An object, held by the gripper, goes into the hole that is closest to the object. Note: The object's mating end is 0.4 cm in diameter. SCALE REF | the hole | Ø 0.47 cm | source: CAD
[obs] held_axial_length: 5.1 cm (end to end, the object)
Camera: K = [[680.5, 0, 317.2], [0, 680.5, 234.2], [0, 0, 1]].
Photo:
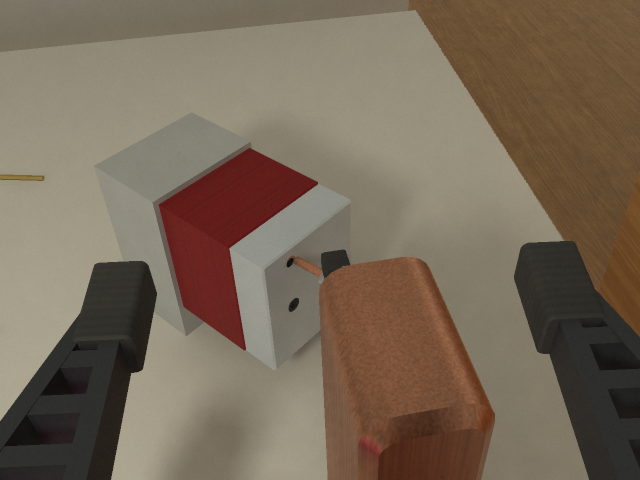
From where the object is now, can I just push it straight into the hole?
No. Move the object 2.4 mm toward the bottom of the picture and 2.5 mm to the near side. Then push it straight in.
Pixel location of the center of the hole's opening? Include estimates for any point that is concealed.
[290, 262]
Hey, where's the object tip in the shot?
[295, 259]
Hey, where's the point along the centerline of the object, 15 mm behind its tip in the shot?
[320, 273]
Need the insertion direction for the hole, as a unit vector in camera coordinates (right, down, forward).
[-0.75, -0.41, 0.51]
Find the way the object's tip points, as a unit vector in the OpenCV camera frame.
[-0.76, -0.38, 0.53]
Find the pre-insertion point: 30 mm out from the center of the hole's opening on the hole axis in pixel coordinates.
[341, 293]
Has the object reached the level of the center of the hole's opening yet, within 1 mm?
yes
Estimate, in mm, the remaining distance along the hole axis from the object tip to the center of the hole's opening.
0.2 mm
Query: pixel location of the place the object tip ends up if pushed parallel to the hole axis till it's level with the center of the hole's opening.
[295, 259]
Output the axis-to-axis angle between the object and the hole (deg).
2°
